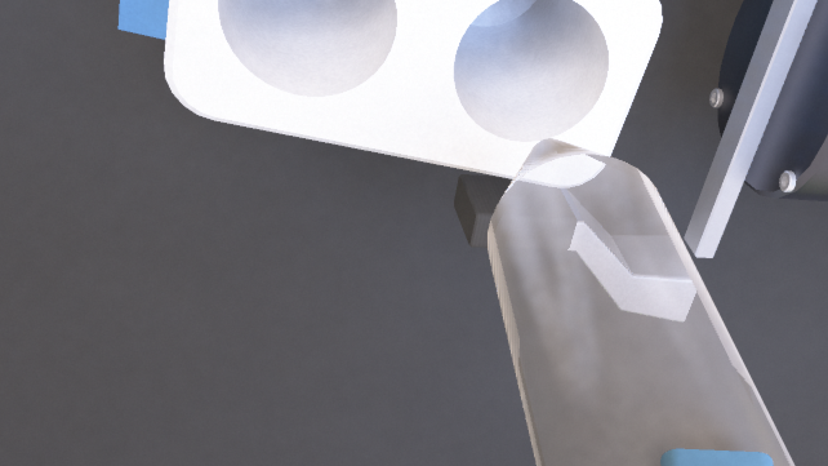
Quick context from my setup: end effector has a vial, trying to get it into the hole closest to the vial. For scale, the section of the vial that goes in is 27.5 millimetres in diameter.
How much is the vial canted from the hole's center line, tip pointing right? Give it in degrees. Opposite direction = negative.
1

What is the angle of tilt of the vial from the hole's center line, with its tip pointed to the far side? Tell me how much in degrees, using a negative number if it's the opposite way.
2

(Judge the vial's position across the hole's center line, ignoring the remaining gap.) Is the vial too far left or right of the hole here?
left

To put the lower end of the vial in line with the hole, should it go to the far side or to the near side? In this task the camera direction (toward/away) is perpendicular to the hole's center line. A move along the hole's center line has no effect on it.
Near side
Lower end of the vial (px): [549, 156]
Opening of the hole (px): [532, 70]
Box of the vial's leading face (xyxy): [529, 138, 569, 174]
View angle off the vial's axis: 30°
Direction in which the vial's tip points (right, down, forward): [-0.19, -0.65, 0.74]
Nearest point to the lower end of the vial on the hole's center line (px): [562, 139]
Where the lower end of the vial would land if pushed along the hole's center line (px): [521, 86]
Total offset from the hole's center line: 3.7 mm
